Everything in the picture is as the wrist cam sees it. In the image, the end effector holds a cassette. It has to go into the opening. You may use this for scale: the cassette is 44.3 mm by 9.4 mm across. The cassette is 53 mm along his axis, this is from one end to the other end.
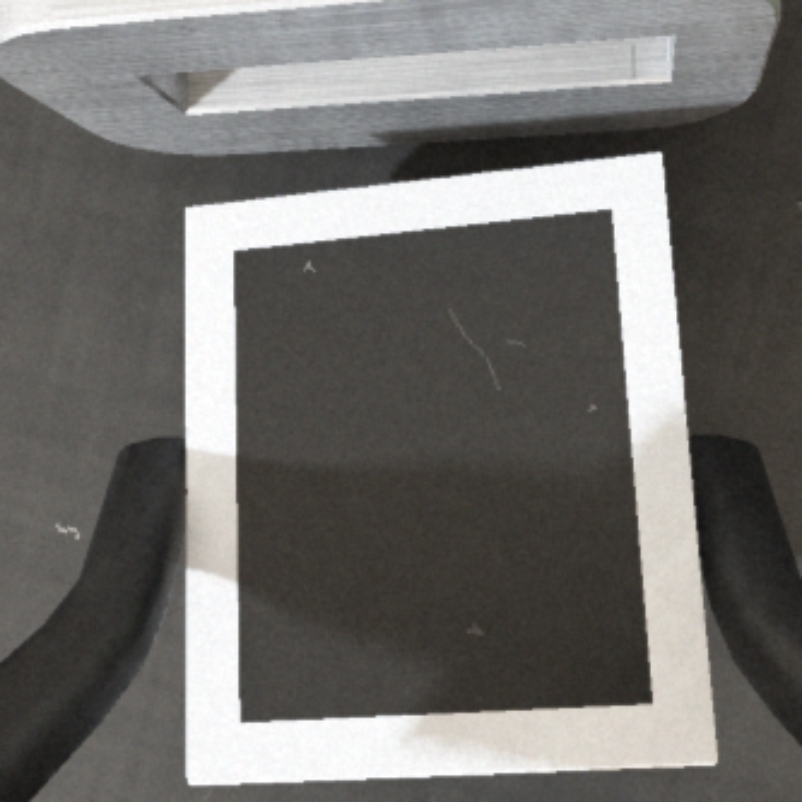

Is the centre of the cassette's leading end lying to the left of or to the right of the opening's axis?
right
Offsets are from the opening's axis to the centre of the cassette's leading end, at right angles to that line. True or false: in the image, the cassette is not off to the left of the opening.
True
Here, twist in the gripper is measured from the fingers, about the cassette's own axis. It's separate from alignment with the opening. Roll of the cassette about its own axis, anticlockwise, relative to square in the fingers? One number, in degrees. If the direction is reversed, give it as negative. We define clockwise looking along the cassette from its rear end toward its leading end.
+8.4
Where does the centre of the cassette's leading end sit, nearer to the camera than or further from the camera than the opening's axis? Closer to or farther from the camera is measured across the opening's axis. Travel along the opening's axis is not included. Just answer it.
further
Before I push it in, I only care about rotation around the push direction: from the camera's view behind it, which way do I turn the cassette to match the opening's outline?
Counterclockwise
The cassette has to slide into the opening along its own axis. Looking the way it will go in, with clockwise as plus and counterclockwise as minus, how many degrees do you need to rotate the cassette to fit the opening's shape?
-1.8°
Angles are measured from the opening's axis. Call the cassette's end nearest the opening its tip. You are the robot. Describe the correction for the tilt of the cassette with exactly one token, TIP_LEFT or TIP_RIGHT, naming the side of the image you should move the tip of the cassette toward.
TIP_RIGHT
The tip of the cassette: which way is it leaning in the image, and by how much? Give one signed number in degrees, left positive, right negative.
2.0°
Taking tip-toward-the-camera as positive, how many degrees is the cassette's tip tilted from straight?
-13.2 degrees
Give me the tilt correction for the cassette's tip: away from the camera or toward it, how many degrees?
Toward the camera, 13.2°
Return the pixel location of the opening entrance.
(406, 78)
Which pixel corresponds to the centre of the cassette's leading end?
(423, 201)
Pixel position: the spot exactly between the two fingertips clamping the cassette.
(437, 454)
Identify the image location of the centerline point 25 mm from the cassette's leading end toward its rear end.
(436, 455)
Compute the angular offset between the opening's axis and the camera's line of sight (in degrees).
71.9°
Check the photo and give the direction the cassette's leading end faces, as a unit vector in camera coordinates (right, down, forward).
[-0.04, -0.98, 0.20]
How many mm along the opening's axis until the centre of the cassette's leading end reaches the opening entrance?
9.3 mm
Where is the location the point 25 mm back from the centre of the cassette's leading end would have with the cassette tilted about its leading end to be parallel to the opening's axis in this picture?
(426, 462)
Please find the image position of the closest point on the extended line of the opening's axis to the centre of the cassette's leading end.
(407, 184)
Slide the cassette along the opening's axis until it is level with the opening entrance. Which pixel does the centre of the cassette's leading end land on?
(423, 102)
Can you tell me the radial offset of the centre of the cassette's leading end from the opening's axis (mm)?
7.1 mm
